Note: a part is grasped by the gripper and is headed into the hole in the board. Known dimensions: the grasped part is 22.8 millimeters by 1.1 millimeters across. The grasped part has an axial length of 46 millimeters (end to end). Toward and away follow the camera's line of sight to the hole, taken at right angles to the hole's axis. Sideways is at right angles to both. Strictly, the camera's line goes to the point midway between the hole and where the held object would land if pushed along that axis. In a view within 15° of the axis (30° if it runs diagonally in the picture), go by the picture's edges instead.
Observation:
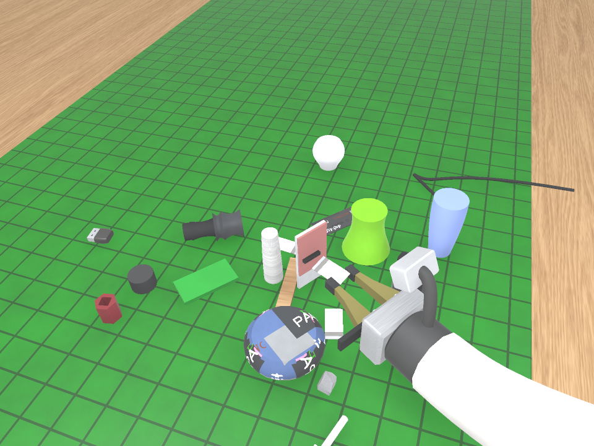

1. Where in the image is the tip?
[317, 262]
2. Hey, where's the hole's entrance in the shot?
[312, 258]
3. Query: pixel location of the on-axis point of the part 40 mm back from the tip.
[341, 277]
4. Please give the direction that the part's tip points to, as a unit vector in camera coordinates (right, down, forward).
[-0.70, -0.42, 0.58]
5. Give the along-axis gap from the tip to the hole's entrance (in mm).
8 mm
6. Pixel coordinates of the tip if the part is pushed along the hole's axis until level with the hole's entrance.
[313, 258]
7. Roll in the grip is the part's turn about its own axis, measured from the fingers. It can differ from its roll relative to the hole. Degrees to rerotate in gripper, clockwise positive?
+15°
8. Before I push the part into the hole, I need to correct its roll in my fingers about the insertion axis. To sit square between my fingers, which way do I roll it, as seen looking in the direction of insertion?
Clockwise
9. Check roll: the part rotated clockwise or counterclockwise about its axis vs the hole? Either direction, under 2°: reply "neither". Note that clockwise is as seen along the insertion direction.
counterclockwise
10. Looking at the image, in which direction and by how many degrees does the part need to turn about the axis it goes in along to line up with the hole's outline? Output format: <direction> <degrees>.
clockwise 15
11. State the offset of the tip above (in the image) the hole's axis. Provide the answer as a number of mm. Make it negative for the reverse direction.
0
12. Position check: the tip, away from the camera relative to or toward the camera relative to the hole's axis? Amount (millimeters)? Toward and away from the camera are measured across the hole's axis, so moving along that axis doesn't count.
Can't tell exactly from this view: somewhere between 1 mm away and 11 mm away. I'd look again from closer, or from another side.
